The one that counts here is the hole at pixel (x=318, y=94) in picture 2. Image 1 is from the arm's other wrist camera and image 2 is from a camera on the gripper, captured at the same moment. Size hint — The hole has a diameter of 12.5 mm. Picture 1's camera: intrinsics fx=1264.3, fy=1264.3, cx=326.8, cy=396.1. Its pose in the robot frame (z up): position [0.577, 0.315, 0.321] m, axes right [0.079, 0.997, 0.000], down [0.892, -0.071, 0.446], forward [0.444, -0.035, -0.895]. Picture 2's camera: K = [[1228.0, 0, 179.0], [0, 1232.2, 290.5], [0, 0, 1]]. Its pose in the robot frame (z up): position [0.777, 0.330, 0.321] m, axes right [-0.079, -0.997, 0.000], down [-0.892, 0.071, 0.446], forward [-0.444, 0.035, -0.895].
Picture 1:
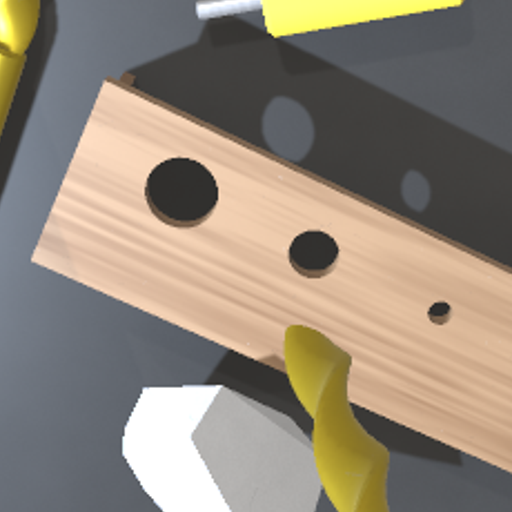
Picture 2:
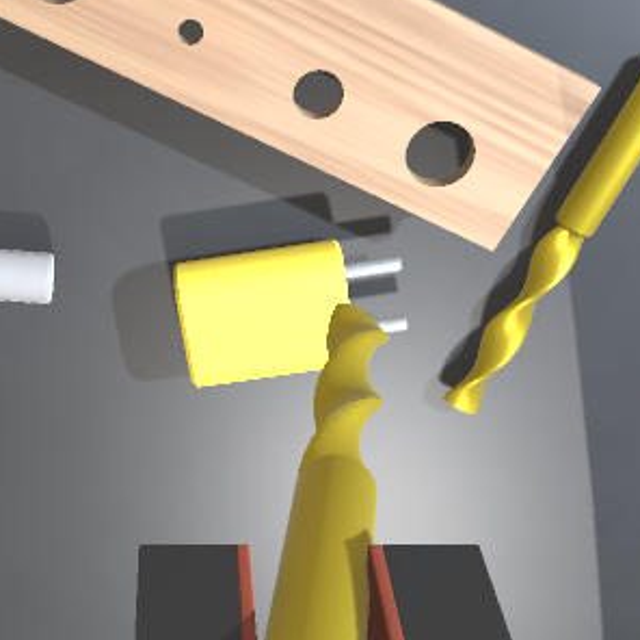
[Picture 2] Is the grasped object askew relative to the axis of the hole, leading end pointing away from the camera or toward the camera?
Away
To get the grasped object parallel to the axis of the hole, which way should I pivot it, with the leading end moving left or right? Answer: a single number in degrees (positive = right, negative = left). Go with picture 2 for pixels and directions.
-8.0
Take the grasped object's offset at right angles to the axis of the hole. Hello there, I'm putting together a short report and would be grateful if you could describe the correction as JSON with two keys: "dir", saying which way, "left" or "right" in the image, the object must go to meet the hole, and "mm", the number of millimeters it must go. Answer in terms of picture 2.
{"dir": "right", "mm": 5.7}
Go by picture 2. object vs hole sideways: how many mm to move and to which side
5.7 mm, right
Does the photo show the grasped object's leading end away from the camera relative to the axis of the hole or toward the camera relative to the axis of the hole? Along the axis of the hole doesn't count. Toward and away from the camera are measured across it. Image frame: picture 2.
Away
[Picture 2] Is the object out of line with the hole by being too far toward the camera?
No
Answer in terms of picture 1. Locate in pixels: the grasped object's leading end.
[311, 343]
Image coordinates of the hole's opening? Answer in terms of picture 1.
[313, 254]
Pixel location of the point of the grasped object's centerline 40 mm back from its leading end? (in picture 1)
[358, 476]
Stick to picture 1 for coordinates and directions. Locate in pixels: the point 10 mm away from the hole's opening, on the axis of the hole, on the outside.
[313, 269]
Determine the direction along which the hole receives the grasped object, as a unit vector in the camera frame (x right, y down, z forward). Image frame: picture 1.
[0.00, -0.45, 0.90]
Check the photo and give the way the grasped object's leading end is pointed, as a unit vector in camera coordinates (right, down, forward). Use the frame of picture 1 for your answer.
[-0.19, -0.53, 0.82]
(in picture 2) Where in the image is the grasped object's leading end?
[359, 323]
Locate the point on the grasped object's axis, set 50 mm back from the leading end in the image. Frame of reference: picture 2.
[342, 445]
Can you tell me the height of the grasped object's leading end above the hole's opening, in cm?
8.92 cm
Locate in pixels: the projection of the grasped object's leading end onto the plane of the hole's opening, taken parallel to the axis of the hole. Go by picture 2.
[312, 156]
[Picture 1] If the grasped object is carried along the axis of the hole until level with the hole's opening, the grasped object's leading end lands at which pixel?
[315, 190]
